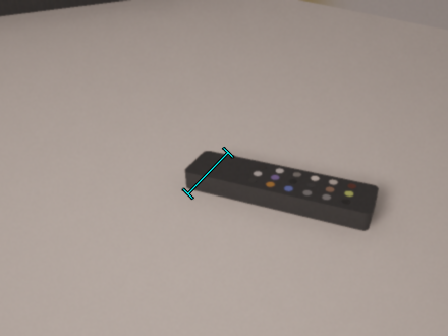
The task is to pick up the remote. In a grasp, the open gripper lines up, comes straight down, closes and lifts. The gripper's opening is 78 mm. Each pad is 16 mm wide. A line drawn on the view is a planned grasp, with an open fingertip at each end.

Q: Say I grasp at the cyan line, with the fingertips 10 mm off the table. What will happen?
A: It's held firmly, and lifts cleanly.
